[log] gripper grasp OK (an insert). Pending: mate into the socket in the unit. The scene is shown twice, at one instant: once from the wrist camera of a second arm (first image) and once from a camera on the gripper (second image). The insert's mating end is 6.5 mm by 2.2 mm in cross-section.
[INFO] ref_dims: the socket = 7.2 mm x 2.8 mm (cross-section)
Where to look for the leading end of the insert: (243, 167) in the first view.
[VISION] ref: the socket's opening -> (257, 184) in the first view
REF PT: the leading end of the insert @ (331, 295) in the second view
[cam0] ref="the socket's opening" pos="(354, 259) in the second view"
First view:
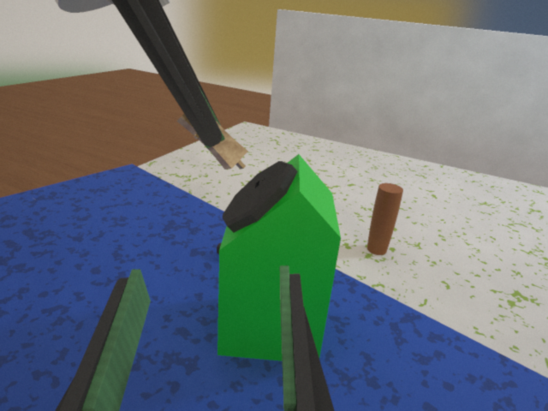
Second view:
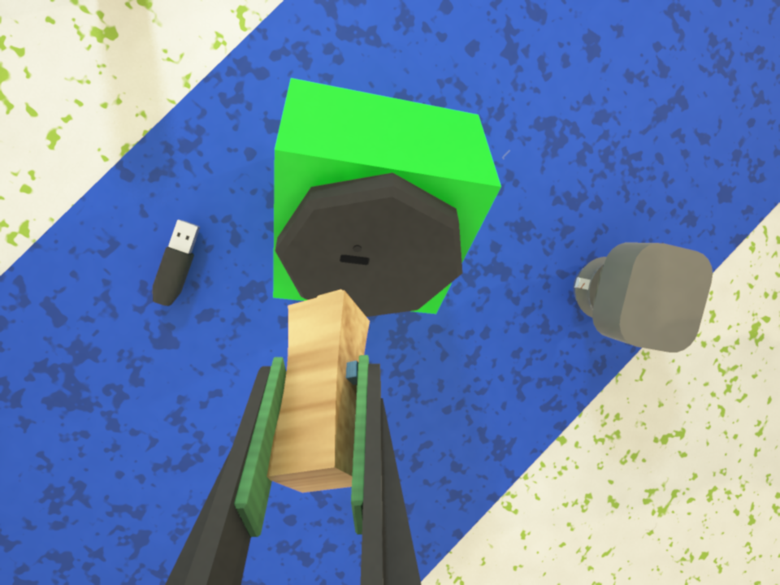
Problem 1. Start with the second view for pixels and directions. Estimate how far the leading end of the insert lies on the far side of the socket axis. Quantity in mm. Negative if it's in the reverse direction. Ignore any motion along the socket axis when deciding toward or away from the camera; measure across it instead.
0.8
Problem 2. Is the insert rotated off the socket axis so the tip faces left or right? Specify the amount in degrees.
1° right
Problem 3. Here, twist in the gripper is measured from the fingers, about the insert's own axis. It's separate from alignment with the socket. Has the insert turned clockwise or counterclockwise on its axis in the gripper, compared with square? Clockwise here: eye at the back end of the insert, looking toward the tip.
Counterclockwise
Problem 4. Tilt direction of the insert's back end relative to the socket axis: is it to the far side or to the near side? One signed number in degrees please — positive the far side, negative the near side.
2
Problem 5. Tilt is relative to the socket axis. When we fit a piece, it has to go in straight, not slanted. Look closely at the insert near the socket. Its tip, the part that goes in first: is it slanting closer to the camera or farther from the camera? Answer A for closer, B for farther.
A
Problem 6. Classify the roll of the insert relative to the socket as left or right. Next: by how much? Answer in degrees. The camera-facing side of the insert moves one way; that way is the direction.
34° left
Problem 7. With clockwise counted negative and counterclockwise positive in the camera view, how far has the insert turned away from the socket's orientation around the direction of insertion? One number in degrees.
+34°
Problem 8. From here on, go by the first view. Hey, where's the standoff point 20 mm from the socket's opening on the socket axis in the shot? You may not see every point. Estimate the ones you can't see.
(231, 156)
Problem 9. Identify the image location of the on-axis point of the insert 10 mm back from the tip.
(229, 153)
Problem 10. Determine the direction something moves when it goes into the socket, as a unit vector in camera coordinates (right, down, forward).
[0.64, 0.69, 0.32]
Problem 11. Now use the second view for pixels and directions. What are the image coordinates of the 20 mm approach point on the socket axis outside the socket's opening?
(353, 328)
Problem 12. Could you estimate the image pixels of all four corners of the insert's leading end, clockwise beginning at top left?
(316, 295), (342, 289), (346, 294), (321, 301)
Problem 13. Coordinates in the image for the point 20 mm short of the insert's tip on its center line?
(325, 375)
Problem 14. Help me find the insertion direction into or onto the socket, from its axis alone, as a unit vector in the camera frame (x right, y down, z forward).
[-0.04, -0.78, 0.62]
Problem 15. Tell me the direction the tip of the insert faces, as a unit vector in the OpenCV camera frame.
[-0.02, -0.80, 0.60]
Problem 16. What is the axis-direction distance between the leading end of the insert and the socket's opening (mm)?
10.6
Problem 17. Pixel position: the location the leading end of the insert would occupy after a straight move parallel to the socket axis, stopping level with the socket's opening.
(333, 261)
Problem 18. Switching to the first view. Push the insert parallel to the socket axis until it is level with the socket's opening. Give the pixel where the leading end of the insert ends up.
(256, 181)
